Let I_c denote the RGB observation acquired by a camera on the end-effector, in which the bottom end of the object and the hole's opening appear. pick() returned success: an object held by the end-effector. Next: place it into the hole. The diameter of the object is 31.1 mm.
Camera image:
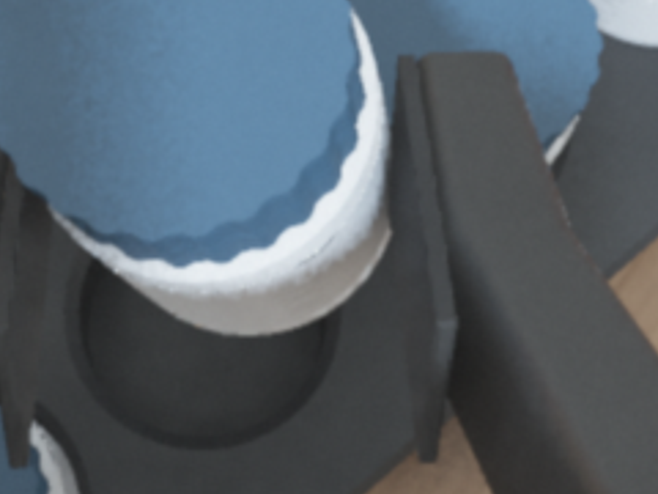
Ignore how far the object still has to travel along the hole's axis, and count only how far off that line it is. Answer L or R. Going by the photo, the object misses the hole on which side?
R

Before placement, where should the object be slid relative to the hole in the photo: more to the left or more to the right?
It should be slid more to the left.

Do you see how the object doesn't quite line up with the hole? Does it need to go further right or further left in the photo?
It needs to go further left.

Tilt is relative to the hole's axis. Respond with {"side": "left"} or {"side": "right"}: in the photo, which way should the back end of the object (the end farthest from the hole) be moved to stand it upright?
{"side": "right"}

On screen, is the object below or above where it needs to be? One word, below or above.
above

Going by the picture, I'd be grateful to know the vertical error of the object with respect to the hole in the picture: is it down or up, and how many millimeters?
Up, 6.1 mm
